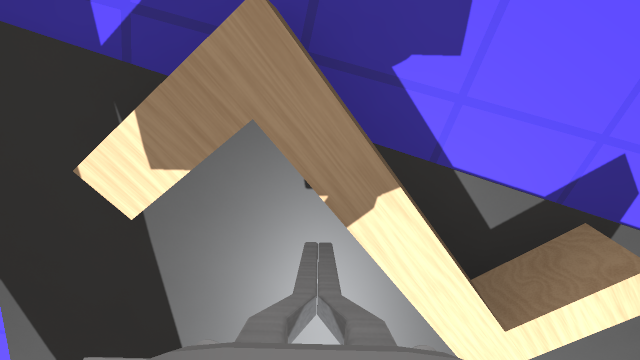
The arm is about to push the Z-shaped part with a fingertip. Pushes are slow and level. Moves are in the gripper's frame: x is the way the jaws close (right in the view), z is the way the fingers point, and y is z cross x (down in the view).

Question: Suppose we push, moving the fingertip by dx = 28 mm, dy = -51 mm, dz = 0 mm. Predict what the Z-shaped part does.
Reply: It slides, and turns clockwise by about 25° (seen from above).
